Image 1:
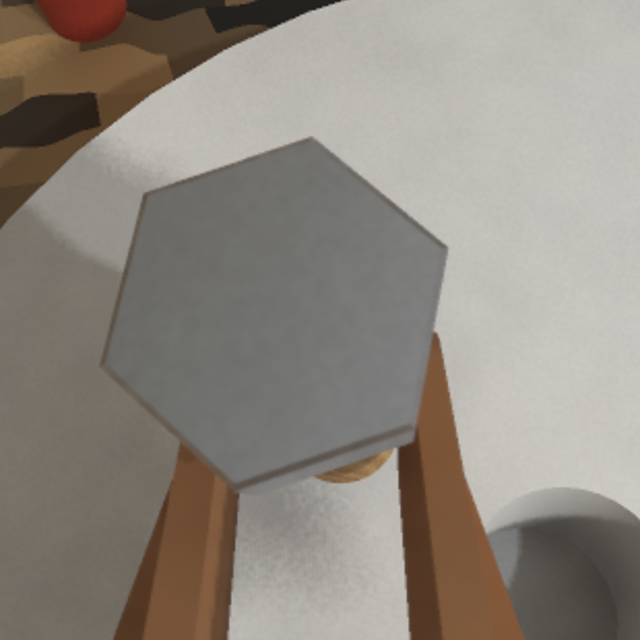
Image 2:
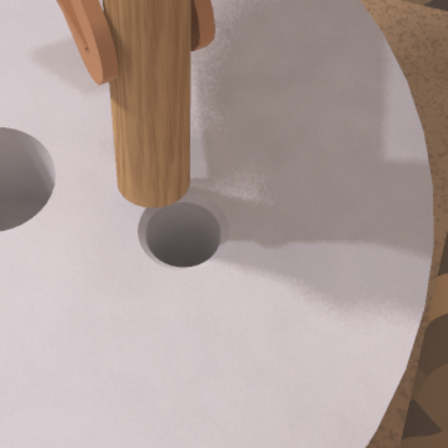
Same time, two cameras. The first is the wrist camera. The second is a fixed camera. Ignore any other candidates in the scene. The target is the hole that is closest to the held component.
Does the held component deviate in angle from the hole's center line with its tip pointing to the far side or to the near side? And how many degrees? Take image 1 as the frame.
far side, 10°
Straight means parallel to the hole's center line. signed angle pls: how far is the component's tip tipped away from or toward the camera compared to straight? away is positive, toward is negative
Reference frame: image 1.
+10°
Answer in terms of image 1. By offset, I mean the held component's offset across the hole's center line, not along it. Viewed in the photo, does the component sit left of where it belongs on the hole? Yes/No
No
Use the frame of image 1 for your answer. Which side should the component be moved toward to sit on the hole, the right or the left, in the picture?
left
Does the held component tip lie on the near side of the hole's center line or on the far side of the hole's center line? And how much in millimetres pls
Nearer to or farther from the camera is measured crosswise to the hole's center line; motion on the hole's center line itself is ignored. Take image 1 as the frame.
near side, 10.9 mm
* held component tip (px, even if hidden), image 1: (341, 424)
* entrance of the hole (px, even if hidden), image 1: (319, 377)
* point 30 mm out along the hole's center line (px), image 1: (318, 313)
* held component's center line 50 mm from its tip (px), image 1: (318, 384)
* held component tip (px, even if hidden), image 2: (153, 184)
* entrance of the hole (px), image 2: (183, 230)
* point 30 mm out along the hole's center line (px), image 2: (185, 166)
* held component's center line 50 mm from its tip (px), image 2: (147, 24)
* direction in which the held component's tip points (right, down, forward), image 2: [0.02, 0.60, 0.80]
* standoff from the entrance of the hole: 9.0 mm
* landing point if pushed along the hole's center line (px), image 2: (154, 203)
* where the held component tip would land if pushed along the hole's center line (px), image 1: (340, 438)
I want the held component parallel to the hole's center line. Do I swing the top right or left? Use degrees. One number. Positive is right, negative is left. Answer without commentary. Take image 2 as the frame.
+1
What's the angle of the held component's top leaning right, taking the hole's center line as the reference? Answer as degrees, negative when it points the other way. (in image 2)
-1
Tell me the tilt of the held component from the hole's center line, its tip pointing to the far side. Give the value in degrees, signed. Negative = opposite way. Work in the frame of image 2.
-11
